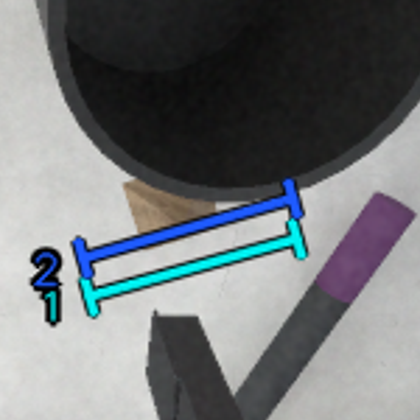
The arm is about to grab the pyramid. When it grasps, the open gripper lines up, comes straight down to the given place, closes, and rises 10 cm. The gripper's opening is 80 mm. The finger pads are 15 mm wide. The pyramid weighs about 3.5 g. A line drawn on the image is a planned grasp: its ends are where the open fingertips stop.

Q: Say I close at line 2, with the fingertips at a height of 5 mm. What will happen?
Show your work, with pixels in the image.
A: Open fingertips: (83, 258) and (292, 198)
Way in: clear.
The fingers overlap it by 12 mm from their tips.
They meet a corner or a slope.
That's too steep for friction to hold.
Answer: It slips out of the fingers as they lift.
